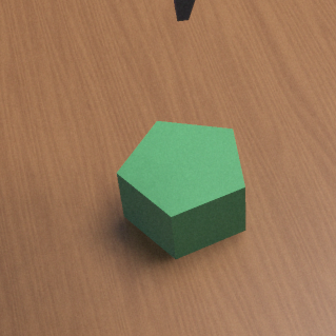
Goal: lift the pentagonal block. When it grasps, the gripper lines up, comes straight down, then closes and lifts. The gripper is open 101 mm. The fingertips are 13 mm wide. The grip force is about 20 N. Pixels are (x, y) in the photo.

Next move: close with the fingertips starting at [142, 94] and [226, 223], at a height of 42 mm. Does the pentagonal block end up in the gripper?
No.
